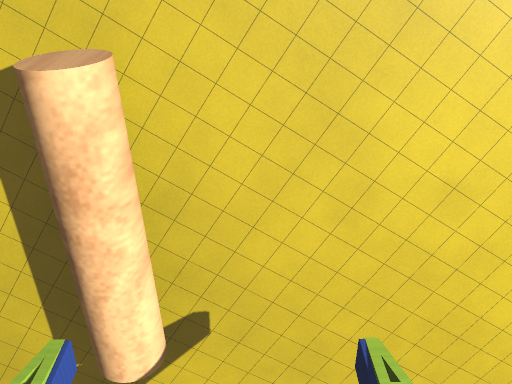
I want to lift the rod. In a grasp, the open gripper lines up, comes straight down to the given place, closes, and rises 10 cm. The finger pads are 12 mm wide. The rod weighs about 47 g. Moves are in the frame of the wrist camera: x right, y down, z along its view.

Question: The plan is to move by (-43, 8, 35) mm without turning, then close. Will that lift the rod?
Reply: No.

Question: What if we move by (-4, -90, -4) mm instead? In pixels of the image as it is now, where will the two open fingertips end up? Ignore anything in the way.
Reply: (54, 56) and (344, 57)

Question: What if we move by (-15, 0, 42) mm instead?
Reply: (76, 318) and (297, 317)
